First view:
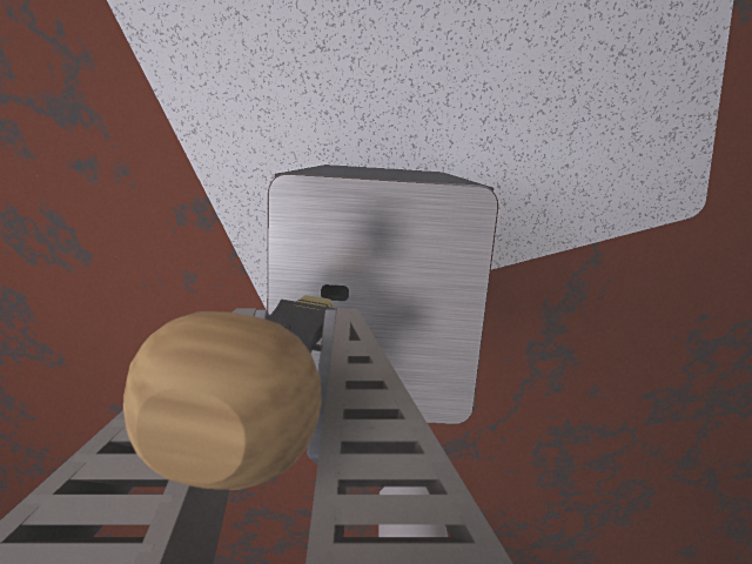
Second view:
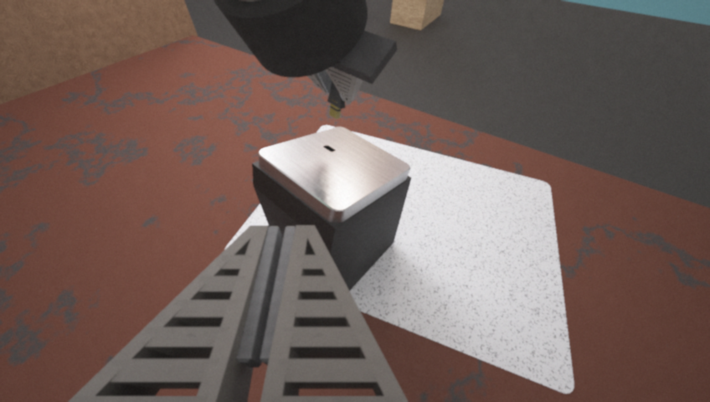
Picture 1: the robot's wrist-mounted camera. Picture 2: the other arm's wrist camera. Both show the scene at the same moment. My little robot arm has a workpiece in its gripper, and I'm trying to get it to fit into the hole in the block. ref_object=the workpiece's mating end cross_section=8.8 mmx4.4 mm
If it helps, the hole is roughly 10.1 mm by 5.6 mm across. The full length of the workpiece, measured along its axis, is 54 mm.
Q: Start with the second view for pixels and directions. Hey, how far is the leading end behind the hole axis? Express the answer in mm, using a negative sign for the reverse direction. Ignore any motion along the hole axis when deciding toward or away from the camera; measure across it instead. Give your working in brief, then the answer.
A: The second view: leading end at (334, 116), hole at (329, 148)
The first view: leading end at (317, 304), hole at (334, 292)
Let g be the gap along the axis, d the offset away from the second view's camera, and s the offset to the right in the second view
s ≈ 0.1 mm
In the second view it looks 23.8 mm out along the axis: 0.88 g + 0.48 d = 23.8
In the first view it looks -2.1 mm across the axis (right is positive): -0.96 d + 0.27 s = -2.1
Solving: g = 25.8 mm, d = 2.2 mm
So: 2.2
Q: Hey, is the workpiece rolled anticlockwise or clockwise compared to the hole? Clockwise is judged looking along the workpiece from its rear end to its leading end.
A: clockwise
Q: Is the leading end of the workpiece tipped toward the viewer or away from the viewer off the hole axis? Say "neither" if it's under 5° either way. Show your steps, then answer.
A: If it were straight, the workpiece would be seen about 68° from end-on
It's seen about 68° from end-on
Its rear end leans 68 - 68 = 0°
So: neither
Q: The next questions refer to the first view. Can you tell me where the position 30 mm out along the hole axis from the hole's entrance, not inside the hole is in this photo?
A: (318, 314)
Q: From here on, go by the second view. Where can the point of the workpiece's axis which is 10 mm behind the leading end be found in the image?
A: (336, 103)
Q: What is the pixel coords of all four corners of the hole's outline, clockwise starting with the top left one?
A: (322, 146), (327, 144), (336, 150), (331, 152)
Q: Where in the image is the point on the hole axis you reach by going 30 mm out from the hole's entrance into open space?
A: (335, 112)
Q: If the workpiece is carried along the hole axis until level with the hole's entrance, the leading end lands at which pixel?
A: (329, 147)
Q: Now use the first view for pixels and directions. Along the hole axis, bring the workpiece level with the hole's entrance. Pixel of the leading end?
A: (331, 288)
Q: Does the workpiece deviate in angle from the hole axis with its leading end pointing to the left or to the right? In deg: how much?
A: 1° right
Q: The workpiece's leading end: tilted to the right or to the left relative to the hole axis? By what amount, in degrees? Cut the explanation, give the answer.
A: 1° right
